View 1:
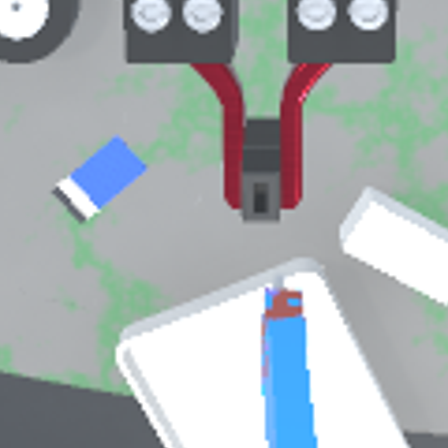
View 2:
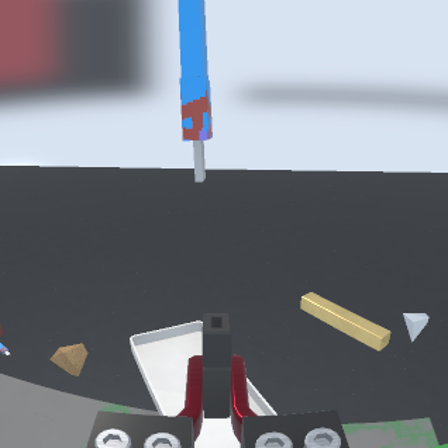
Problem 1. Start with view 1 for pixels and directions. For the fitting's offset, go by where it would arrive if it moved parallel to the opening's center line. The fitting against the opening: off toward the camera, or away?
toward the camera
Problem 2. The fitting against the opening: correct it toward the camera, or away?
away
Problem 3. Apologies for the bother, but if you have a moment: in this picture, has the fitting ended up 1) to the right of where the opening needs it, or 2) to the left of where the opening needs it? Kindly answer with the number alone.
1
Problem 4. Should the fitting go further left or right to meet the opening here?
left
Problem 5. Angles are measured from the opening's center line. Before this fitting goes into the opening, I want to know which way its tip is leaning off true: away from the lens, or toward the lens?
Away from the lens
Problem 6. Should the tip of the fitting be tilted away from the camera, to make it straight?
No
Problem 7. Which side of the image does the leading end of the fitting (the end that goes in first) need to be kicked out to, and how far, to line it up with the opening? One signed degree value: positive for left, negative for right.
-3°
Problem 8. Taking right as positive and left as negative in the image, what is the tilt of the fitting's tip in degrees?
-3°
